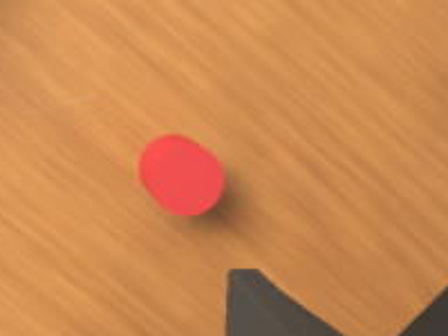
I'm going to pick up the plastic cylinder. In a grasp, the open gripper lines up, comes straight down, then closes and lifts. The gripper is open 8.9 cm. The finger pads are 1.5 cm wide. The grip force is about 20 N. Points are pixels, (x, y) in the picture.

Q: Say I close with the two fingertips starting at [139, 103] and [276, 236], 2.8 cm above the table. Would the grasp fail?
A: Yes.
